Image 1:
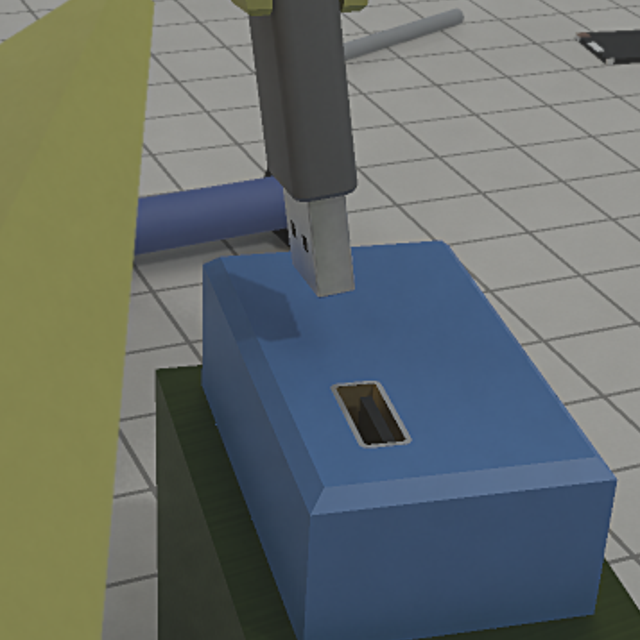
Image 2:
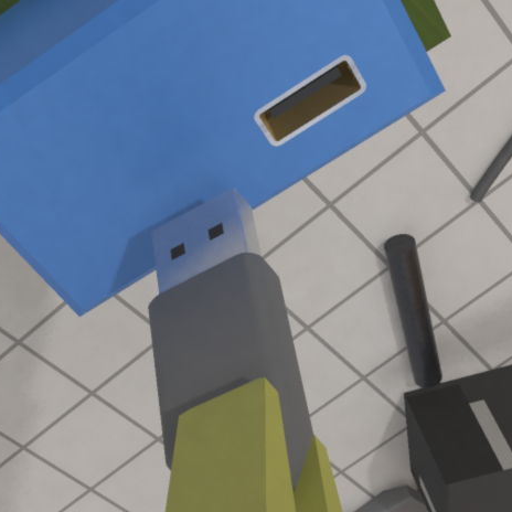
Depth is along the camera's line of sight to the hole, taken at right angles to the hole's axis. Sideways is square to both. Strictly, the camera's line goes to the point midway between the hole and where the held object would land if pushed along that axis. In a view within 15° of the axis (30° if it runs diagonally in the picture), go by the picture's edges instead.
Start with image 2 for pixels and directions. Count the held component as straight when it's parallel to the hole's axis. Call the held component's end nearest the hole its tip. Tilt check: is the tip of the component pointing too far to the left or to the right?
right
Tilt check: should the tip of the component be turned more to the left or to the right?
left
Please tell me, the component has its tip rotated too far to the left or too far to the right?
Too far to the right.
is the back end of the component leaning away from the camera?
yes
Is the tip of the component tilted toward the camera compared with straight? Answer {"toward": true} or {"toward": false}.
{"toward": true}
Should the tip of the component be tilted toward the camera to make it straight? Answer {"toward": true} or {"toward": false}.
{"toward": false}
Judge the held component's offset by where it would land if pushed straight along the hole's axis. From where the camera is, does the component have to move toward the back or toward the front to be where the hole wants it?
front
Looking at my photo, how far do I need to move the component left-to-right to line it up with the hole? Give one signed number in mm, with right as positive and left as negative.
+17.6 mm
